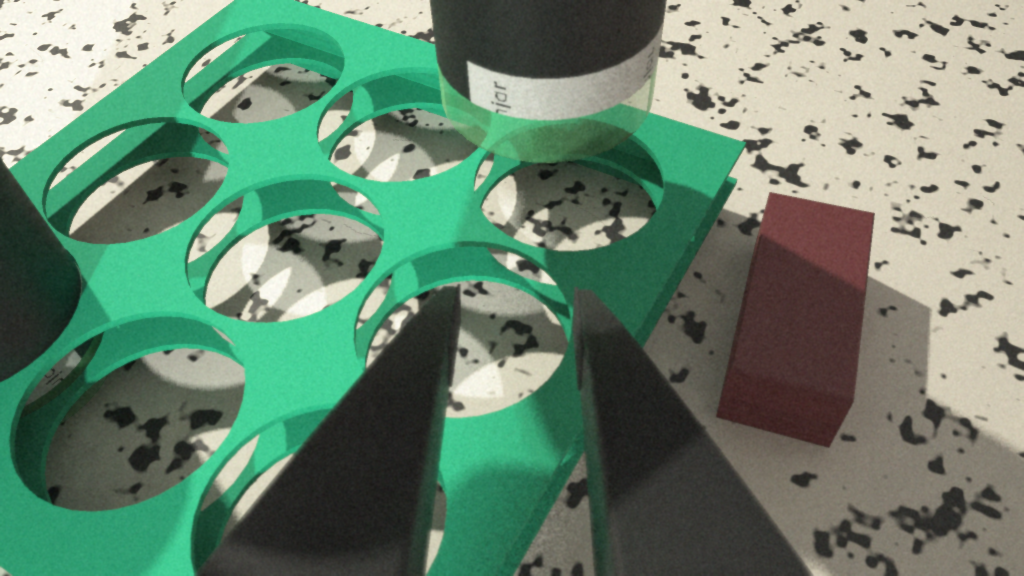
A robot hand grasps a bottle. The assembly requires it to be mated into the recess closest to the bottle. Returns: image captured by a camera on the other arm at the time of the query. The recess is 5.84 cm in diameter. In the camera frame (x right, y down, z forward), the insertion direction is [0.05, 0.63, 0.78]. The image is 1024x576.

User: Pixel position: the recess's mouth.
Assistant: x=568, y=179

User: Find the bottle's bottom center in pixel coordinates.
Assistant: x=546, y=94

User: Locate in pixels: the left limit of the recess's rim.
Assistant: x=474, y=180

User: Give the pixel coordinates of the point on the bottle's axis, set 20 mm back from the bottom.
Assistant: x=547, y=31

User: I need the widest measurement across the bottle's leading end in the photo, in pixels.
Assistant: 195 px

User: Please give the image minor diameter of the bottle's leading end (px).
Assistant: 127 px

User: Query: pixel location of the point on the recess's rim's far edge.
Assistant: x=567, y=117

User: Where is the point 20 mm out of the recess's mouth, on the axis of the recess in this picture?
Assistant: x=569, y=128

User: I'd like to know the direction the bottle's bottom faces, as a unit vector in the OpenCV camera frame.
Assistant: [0.03, 0.61, 0.79]

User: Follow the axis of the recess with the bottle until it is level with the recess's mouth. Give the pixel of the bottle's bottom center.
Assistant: x=548, y=188

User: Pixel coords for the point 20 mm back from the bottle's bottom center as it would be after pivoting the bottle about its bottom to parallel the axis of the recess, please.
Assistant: x=545, y=30

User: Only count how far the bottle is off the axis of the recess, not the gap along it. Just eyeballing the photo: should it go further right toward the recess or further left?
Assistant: It should go further right.

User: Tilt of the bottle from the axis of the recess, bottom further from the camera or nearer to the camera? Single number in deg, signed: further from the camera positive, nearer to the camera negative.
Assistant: 1.5

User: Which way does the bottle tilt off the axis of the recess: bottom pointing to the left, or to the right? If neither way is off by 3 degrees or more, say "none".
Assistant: none

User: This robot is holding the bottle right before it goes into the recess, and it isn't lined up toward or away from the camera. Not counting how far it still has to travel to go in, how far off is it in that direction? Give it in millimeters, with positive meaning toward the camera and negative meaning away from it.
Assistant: +4 mm

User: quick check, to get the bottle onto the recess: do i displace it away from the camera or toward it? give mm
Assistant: away from the camera, 4 mm
